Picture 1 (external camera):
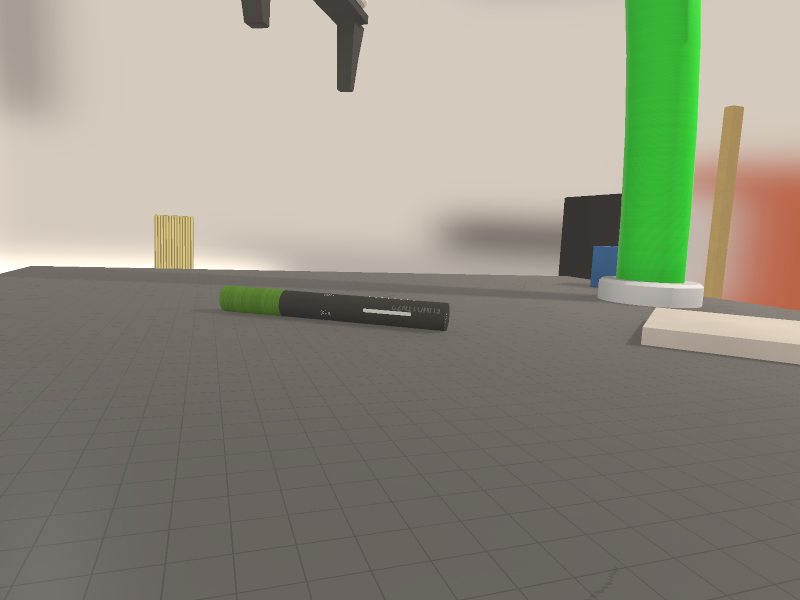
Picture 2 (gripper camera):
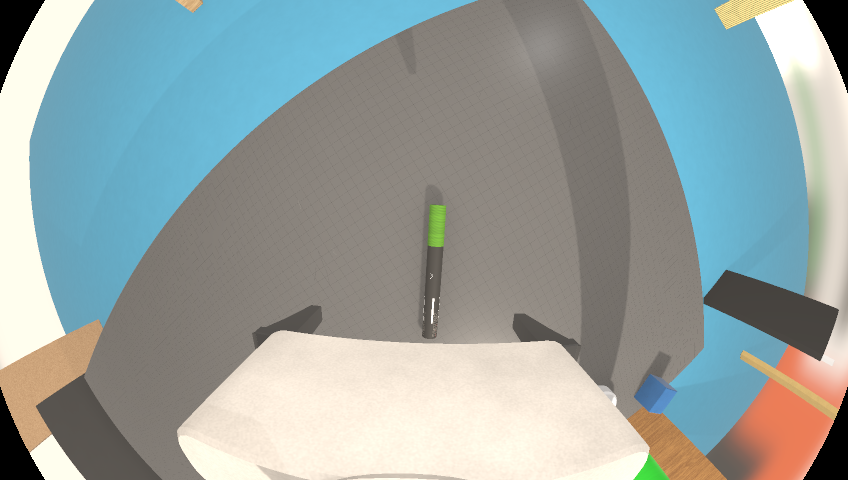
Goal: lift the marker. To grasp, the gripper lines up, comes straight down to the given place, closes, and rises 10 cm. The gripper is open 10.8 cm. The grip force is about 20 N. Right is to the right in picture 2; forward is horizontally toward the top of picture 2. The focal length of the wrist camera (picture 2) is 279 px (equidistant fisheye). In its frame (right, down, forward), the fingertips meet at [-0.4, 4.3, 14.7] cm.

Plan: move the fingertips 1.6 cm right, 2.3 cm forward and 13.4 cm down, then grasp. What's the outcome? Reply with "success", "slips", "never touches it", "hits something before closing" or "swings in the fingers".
success

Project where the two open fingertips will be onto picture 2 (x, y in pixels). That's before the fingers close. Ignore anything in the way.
[381, 238] and [488, 242]

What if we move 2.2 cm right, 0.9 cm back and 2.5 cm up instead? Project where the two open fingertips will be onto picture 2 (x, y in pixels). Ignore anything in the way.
[351, 352] and [564, 351]

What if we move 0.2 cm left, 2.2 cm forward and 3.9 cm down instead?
[335, 260] and [495, 266]

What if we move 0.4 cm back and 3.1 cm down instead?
[337, 300] and [498, 306]

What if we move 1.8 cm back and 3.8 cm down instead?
[342, 314] and [494, 320]
